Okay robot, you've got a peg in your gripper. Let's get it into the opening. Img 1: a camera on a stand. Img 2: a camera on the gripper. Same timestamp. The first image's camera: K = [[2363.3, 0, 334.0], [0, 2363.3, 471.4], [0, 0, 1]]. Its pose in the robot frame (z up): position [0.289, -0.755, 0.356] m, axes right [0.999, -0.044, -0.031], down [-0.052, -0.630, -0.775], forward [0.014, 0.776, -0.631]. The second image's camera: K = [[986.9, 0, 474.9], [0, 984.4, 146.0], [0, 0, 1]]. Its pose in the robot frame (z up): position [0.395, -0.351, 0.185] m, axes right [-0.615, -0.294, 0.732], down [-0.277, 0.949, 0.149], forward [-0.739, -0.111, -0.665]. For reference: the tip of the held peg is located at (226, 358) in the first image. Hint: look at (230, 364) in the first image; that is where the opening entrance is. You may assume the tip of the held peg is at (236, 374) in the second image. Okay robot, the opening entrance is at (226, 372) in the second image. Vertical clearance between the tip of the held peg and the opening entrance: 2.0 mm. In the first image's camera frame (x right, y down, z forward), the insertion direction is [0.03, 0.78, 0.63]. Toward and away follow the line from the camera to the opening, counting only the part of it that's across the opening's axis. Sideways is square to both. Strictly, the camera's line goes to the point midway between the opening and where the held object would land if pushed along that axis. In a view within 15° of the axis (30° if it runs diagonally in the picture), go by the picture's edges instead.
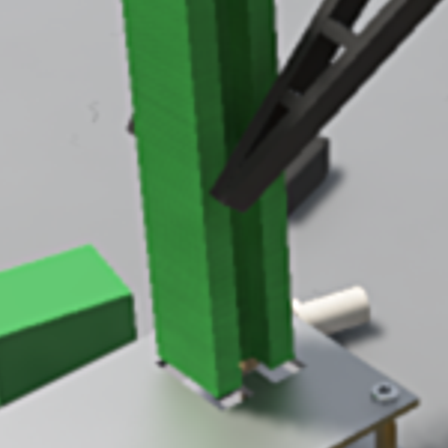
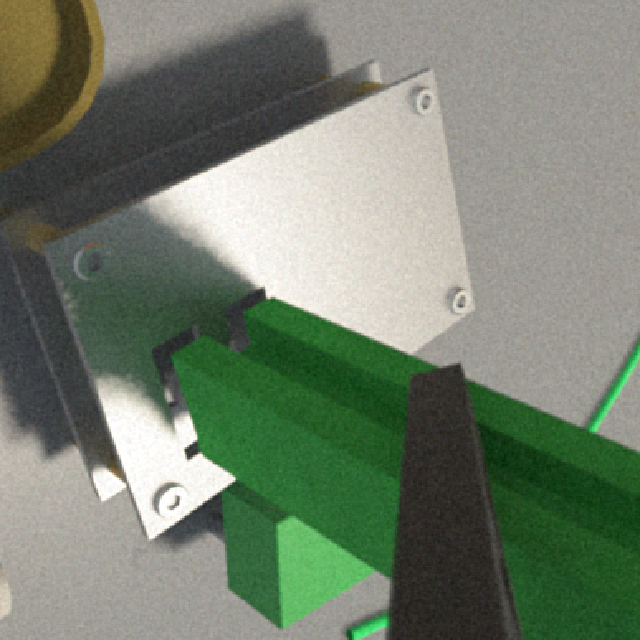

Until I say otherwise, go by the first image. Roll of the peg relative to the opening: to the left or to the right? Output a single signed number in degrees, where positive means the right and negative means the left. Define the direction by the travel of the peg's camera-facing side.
0

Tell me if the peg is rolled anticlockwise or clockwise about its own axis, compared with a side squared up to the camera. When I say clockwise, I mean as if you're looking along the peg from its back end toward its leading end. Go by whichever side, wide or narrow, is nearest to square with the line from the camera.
anticlockwise

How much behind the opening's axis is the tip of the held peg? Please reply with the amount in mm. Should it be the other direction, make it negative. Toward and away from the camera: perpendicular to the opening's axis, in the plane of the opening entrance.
0
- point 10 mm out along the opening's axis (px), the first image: (228, 329)
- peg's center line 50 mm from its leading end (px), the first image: (211, 171)
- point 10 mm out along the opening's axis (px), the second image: (257, 388)
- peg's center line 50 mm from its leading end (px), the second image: (421, 472)
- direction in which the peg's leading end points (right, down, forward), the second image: [-0.73, -0.15, 0.66]
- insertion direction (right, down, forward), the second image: [-0.73, -0.15, 0.66]
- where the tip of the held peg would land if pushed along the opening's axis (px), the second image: (230, 371)
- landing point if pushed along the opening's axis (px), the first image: (226, 365)

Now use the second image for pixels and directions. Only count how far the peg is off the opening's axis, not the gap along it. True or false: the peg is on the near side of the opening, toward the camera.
False

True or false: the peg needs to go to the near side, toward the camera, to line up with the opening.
True
